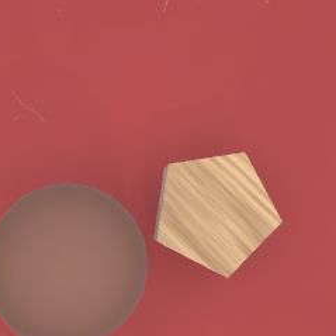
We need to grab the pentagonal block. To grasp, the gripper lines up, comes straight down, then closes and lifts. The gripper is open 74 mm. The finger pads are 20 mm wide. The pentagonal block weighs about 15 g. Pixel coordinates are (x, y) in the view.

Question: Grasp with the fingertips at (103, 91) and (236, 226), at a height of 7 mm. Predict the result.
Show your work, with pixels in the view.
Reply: Way in: a finger hits the pentagonal block at (262, 209).
Answer: A finger hits the pentagonal block on the way in.
